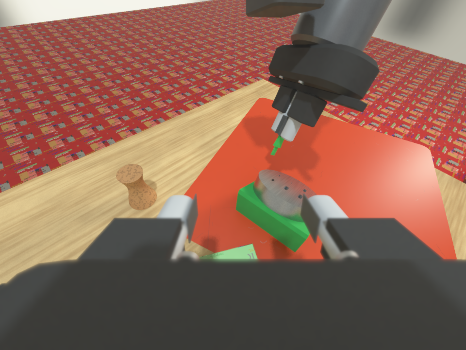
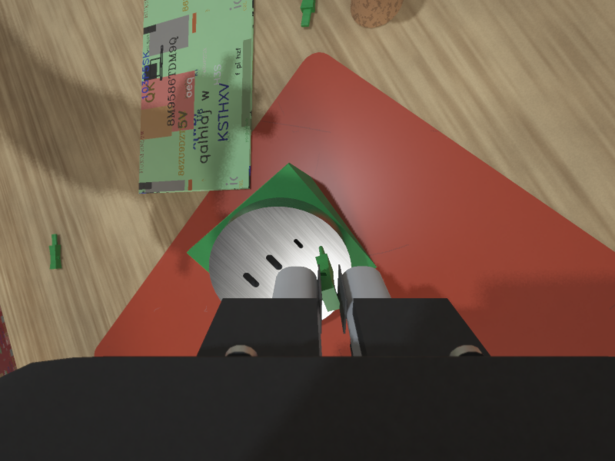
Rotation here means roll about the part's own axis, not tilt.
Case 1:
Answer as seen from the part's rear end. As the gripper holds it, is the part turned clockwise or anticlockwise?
anticlockwise

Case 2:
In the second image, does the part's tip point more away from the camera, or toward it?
away
